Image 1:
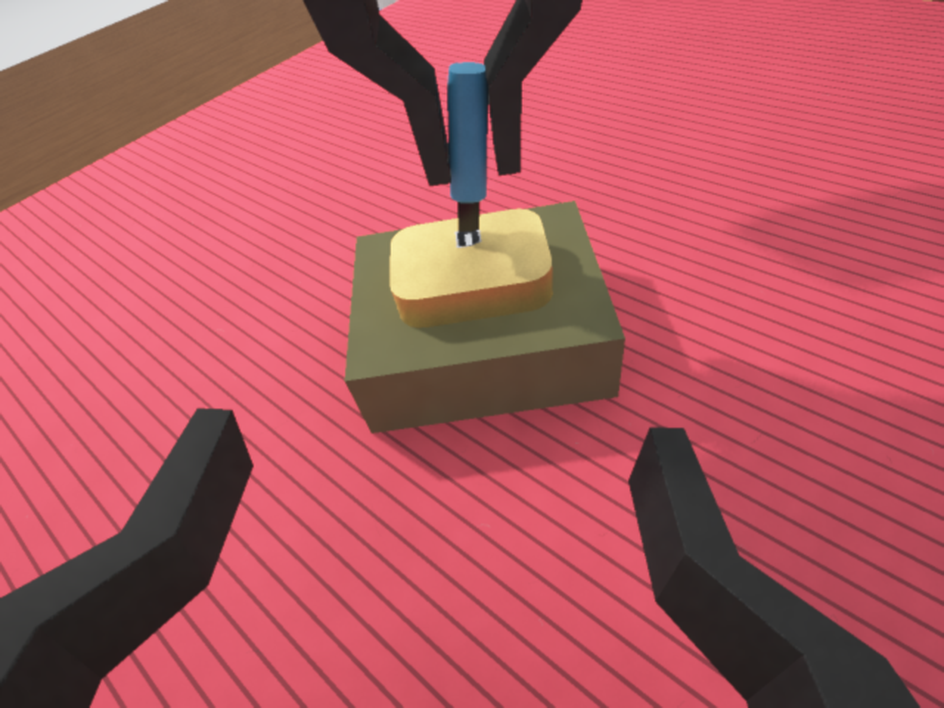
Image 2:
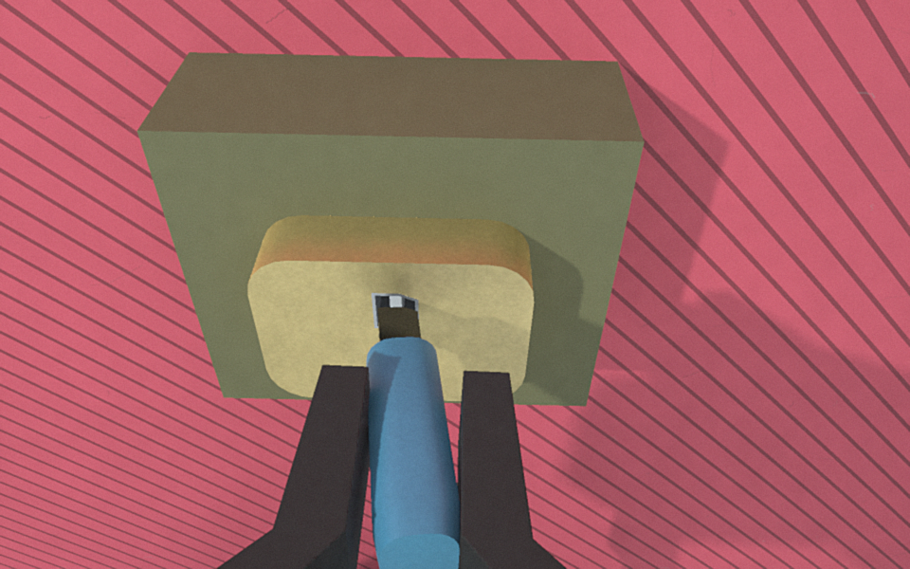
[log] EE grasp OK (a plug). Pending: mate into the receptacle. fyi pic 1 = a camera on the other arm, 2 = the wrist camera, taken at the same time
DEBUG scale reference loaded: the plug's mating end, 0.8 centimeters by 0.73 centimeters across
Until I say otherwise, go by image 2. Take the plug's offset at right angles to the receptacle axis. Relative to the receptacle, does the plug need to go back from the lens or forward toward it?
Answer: Back from the lens, 1.1 mm.

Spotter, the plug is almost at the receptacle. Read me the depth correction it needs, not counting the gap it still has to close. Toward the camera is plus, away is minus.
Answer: -1.1 mm

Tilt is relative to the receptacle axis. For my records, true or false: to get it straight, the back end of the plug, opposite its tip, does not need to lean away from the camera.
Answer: False

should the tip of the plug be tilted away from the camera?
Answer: no

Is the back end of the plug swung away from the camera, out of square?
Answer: No

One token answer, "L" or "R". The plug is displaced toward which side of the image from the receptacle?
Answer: R

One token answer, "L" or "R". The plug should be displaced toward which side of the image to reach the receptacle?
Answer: L

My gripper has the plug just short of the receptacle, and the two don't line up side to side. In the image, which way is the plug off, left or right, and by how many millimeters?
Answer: Right, 0.6 mm

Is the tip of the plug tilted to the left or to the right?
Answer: The tip is tilted to the left.

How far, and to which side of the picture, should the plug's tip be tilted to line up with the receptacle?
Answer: 7° to the right
